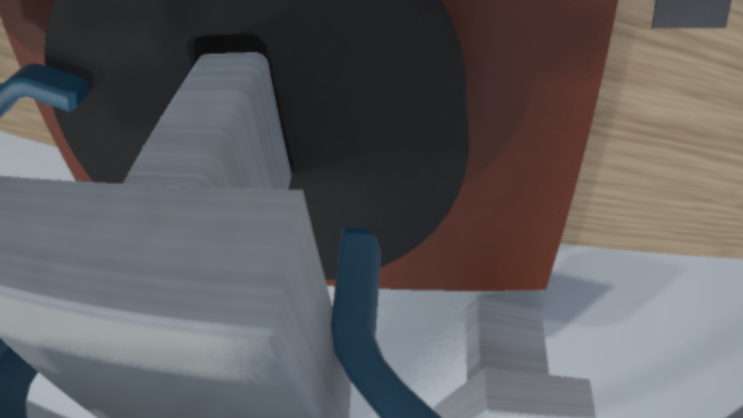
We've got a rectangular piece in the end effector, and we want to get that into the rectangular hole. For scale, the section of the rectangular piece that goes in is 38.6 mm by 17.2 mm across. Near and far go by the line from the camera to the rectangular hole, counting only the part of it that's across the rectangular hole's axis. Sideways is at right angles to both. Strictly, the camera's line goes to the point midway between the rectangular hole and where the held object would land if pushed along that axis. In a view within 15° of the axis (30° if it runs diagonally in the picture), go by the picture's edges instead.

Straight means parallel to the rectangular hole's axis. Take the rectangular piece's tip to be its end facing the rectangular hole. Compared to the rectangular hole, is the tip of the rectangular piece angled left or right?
Left.

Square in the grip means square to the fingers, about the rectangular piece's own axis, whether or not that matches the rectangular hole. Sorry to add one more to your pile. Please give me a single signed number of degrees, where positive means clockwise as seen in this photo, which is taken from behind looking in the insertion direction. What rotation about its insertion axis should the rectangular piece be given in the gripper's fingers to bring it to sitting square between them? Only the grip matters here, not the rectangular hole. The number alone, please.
-2

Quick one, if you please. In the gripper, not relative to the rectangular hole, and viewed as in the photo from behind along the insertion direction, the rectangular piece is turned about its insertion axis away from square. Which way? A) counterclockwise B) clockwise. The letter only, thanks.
B

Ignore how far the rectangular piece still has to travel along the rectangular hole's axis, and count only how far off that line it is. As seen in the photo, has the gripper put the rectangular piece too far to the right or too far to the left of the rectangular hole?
It has put it too far to the right.

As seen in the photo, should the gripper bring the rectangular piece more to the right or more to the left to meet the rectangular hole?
It should bring it more to the left.

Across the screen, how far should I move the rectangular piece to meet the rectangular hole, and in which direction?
2.4 mm to the left

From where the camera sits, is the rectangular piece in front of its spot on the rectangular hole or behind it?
behind

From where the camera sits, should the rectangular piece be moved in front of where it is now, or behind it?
in front

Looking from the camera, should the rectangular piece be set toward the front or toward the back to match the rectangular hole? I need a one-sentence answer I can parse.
It should be set toward the front.
